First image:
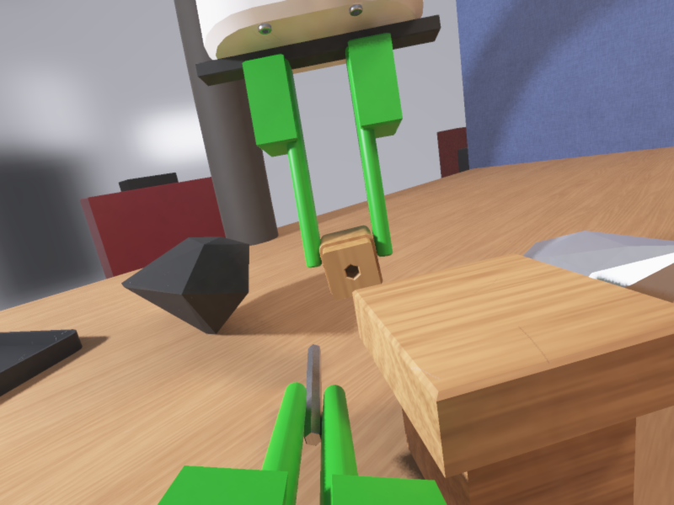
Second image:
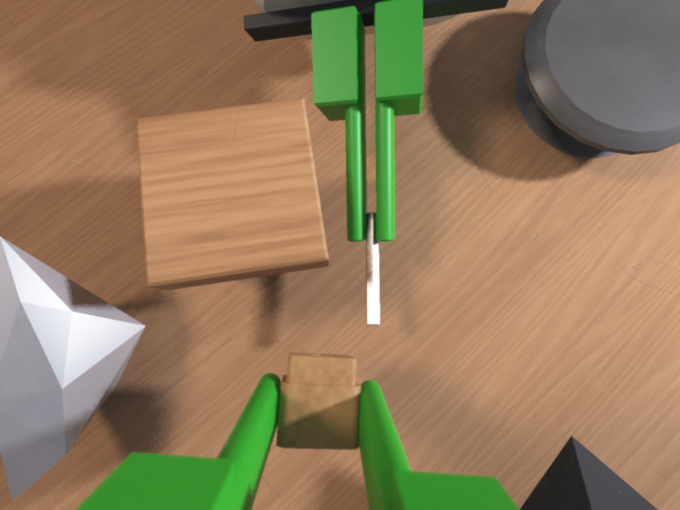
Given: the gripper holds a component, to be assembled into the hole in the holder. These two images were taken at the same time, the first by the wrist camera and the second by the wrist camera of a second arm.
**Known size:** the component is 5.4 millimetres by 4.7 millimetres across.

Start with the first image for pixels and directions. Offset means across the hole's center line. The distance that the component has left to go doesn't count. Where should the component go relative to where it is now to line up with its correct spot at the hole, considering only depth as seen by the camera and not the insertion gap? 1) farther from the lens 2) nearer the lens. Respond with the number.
2

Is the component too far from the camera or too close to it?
Too far from the camera, by 29 mm.

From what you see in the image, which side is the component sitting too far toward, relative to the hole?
The left

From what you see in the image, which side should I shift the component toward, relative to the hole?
The right

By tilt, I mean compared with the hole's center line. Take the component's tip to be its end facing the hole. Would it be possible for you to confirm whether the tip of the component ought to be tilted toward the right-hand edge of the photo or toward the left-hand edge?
It ought to be tilted toward the right-hand edge.
